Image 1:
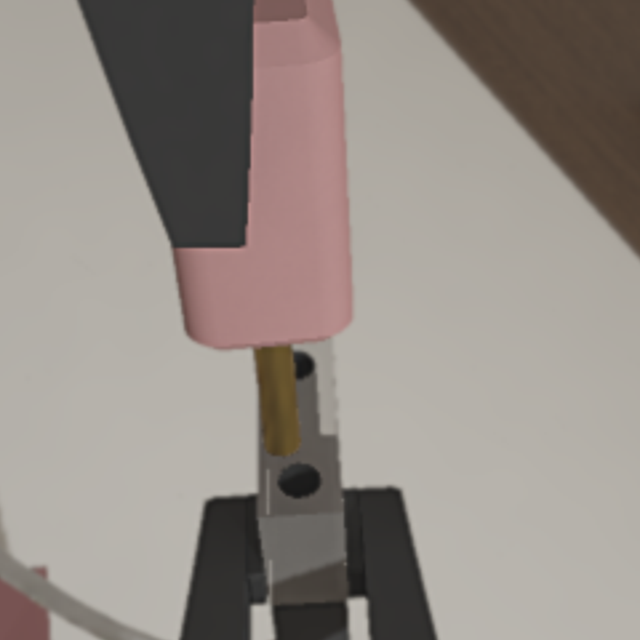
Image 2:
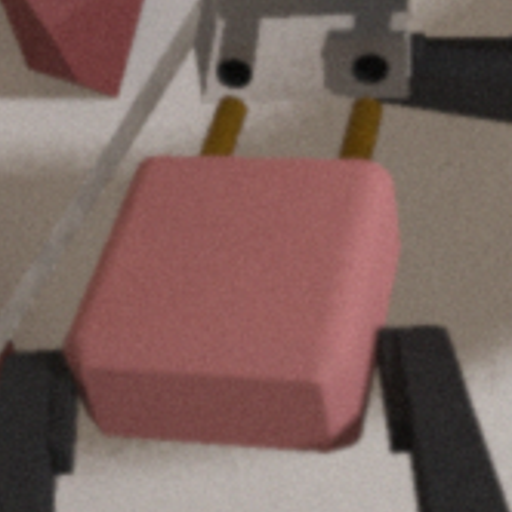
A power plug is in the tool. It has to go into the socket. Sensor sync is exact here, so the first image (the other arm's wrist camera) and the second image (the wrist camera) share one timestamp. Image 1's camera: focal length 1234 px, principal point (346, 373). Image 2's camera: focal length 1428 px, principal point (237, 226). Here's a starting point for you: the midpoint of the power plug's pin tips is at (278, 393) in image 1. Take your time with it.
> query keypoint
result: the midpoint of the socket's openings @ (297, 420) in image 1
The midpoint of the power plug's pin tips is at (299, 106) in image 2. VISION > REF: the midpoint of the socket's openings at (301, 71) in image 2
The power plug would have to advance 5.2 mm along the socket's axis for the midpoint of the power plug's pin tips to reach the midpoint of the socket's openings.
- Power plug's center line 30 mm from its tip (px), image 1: (257, 185)
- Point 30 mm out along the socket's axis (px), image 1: (281, 244)
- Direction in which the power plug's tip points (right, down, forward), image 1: [0.04, 0.76, 0.65]
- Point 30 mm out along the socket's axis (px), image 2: (287, 215)
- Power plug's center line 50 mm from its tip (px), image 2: (215, 378)
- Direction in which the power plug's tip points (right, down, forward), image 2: [0.22, -0.68, 0.70]
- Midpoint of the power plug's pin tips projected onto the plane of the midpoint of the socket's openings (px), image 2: (302, 83)
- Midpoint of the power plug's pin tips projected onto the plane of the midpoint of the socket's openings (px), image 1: (281, 420)
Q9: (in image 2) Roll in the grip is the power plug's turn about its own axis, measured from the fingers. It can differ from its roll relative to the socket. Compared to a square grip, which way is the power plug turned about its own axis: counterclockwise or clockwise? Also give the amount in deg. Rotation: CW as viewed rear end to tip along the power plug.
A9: Counterclockwise, 6°
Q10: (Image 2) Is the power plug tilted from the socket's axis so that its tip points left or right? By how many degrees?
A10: Right, 7°
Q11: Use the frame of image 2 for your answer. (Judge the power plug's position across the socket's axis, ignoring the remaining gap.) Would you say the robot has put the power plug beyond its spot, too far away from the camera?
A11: Yes
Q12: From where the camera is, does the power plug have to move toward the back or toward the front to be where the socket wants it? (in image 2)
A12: front
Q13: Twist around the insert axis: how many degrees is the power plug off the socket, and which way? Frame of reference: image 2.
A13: 3°, counterclockwise
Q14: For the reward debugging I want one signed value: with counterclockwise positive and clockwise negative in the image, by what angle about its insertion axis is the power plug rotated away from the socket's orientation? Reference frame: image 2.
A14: 3°
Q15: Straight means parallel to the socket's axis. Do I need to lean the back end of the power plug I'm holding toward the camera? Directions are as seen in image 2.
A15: Yes.
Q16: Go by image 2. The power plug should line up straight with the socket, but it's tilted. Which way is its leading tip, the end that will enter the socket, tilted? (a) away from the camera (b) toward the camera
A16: b
